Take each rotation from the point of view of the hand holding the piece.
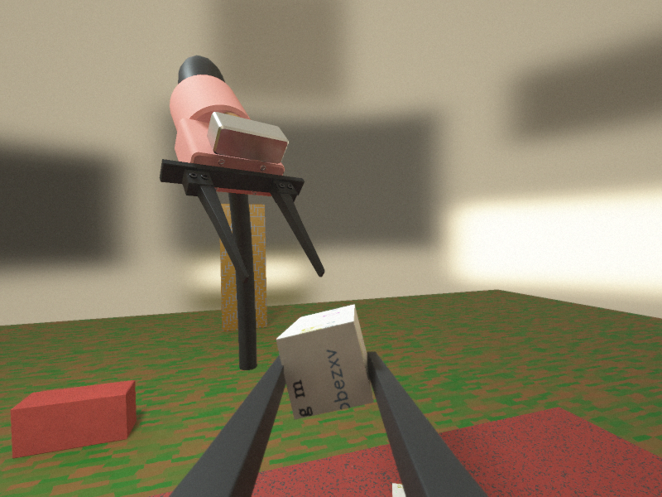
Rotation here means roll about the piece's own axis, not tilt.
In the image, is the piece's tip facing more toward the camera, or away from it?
away

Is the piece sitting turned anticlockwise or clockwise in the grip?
anticlockwise
